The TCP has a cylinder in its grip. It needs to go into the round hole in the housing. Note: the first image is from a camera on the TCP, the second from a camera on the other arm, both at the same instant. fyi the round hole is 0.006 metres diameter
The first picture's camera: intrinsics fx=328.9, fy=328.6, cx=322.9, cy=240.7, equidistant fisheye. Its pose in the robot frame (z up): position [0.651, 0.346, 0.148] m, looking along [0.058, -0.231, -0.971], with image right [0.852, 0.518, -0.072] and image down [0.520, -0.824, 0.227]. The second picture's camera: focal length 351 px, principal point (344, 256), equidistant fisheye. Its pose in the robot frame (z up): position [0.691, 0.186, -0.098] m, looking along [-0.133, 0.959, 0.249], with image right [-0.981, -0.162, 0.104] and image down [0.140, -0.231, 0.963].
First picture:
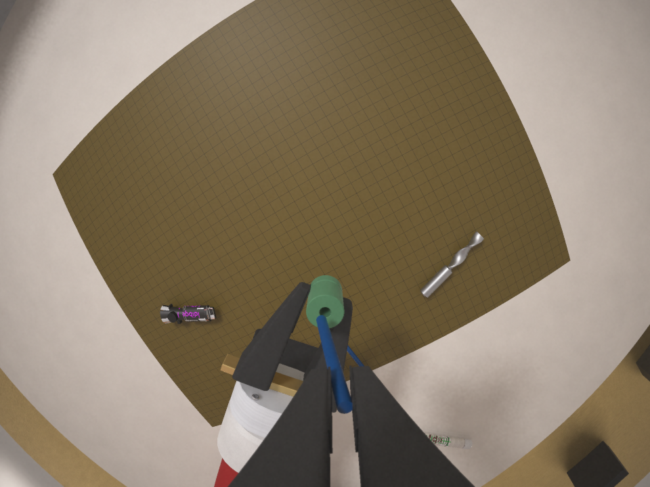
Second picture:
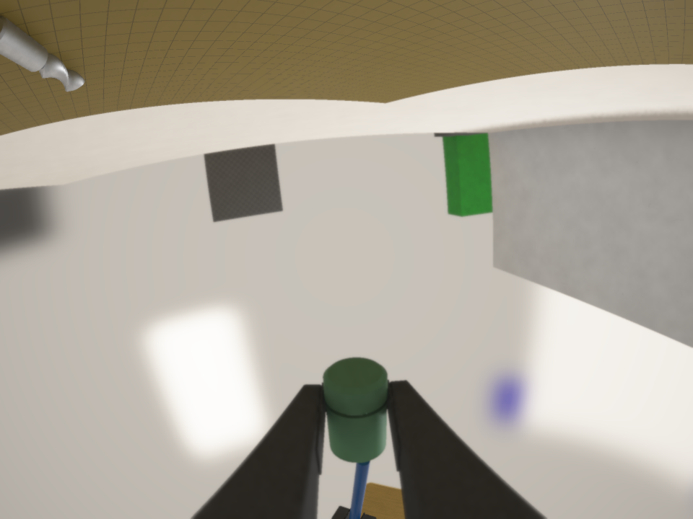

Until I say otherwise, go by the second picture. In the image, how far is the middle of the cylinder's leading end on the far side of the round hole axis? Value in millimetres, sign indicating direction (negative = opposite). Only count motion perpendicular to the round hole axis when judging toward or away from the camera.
-0.3

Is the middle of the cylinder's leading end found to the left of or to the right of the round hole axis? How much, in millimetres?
1.8 mm right

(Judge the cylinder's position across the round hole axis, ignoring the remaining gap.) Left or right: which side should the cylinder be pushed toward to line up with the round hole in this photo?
left

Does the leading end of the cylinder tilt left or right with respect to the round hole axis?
Right

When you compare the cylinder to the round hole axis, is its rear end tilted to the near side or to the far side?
Far side
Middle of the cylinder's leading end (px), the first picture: (321, 319)
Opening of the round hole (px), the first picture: (325, 312)
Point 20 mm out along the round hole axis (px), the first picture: (324, 331)
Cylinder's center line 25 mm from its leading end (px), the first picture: (327, 342)
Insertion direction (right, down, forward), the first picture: [0.01, -0.23, 0.97]
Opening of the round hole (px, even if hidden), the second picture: (357, 443)
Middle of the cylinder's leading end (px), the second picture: (363, 460)
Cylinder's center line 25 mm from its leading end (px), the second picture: (358, 492)
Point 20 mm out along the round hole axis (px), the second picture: (359, 477)
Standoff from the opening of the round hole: 9.2 mm
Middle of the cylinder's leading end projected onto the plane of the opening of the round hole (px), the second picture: (363, 443)
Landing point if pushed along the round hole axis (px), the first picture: (321, 311)
